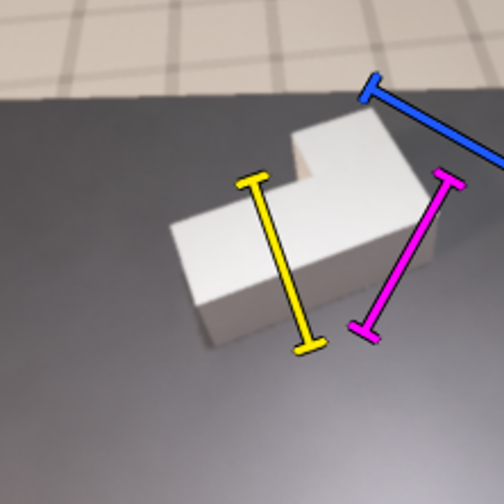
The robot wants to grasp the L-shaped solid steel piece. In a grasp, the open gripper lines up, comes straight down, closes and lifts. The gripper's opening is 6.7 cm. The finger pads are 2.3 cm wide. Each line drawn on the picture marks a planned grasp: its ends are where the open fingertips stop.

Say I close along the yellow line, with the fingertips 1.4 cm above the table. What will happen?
It's held firmly, and lifts cleanly.
